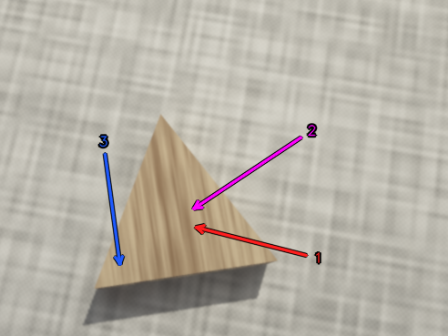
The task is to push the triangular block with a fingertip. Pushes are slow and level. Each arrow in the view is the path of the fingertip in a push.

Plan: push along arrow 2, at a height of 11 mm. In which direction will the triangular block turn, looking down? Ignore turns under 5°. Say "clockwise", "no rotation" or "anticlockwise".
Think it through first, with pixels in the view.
The push goes from (300, 137) to (194, 208).
In the view, it goes mostly left.
The center of mass is at (176, 222).
The push's line passes through the center of mass.
Pushing left, through the center of mass, slides it with almost no turn.
Answer: no rotation
